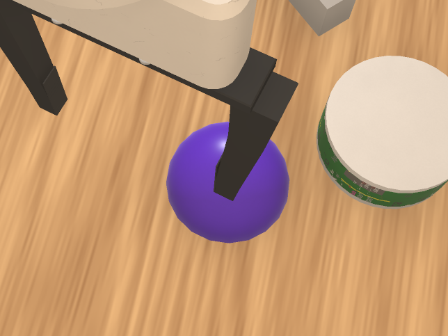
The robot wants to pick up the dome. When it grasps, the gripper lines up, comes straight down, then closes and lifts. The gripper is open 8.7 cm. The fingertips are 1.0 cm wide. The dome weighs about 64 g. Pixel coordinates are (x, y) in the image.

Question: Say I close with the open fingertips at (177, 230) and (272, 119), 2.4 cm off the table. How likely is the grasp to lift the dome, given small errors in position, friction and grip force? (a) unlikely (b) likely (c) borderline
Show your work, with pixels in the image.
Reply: Way in: clear.
The fingers overlap it by 1.3 cm from their tips.
They meet a corner or a slope.
That's too steep for friction to hold.
Answer: a
